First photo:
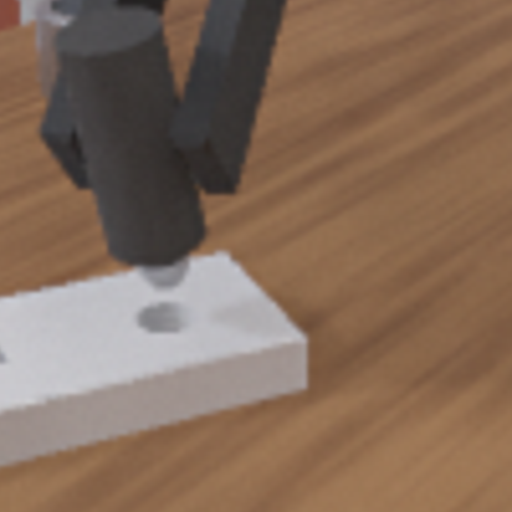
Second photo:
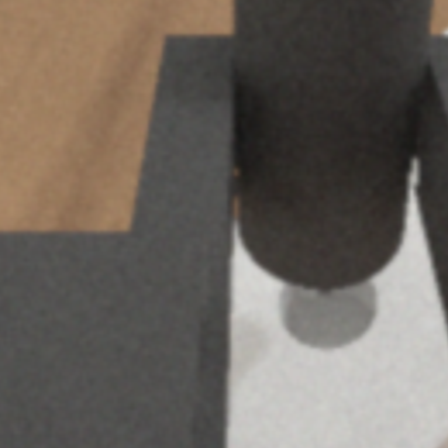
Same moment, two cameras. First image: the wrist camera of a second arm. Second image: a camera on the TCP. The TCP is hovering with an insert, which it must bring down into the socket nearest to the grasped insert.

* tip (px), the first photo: (167, 279)
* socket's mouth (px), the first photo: (166, 317)
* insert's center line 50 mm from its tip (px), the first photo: (108, 33)
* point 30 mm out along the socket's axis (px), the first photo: (160, 171)
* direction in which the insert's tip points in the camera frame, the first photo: [0.13, 0.83, 0.54]
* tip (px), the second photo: (318, 271)
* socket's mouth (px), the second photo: (327, 303)
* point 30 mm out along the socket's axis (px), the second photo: (304, 165)
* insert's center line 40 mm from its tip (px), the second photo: (332, 11)
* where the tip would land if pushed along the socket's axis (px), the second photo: (323, 304)
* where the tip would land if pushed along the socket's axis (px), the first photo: (168, 317)
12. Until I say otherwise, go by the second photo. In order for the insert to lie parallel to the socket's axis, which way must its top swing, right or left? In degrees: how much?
left, 8°
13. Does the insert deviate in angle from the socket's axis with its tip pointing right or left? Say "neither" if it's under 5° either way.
left
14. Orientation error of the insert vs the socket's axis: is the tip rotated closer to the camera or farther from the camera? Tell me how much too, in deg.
closer, 7°
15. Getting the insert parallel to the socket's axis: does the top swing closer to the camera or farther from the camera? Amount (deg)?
closer, 7°
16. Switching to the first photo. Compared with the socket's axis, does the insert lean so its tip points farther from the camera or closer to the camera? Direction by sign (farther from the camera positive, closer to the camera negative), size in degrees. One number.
+5
